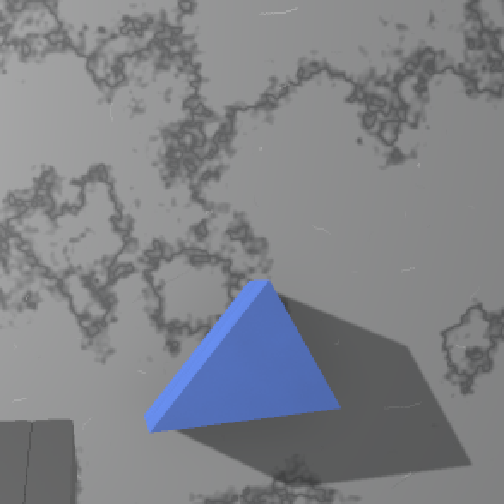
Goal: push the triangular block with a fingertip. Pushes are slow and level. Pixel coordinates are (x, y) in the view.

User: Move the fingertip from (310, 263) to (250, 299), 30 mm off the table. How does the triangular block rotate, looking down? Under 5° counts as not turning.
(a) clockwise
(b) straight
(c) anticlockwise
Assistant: c

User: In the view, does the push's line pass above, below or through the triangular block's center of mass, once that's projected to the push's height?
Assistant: Above it
